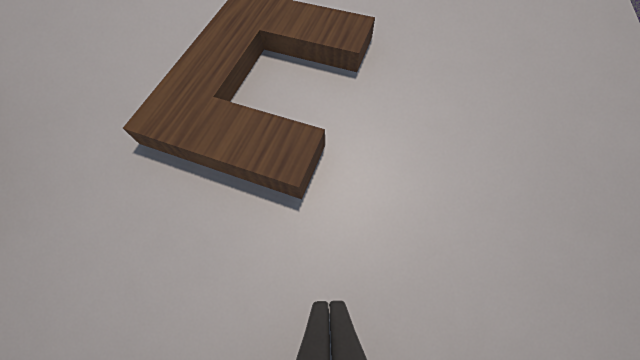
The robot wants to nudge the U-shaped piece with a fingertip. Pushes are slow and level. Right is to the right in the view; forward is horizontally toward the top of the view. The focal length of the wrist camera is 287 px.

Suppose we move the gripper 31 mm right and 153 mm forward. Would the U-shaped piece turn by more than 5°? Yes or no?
No

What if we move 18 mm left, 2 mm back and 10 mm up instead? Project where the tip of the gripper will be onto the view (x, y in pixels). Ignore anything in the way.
(270, 316)
